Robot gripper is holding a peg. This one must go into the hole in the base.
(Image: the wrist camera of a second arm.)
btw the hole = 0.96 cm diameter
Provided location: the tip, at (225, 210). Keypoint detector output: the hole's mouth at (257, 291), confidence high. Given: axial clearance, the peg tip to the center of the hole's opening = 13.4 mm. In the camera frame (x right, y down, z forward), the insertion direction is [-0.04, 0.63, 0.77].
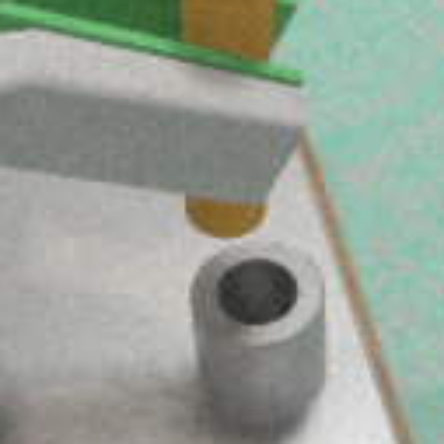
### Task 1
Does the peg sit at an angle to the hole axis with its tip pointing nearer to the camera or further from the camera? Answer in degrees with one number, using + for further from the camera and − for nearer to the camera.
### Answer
0
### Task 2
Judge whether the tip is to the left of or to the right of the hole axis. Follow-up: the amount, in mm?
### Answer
3 mm left
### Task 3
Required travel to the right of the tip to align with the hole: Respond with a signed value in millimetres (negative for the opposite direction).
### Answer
3
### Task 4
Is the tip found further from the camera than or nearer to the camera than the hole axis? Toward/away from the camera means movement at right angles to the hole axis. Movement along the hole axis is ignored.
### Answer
Further
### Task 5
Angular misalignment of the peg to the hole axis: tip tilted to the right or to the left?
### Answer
Left
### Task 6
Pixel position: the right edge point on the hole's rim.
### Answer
(298, 288)
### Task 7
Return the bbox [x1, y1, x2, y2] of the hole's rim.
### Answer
[216, 259, 298, 325]
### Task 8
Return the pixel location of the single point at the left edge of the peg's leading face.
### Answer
(191, 212)
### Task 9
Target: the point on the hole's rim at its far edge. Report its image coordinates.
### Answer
(254, 259)
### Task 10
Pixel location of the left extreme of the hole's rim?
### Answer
(215, 295)
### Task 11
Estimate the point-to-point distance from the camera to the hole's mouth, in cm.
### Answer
25.6 cm
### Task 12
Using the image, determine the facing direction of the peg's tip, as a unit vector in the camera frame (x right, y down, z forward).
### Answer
[-0.10, 0.64, 0.76]
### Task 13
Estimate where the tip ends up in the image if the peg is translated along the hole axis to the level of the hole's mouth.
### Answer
(231, 282)
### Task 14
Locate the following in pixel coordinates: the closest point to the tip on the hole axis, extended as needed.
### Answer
(252, 220)
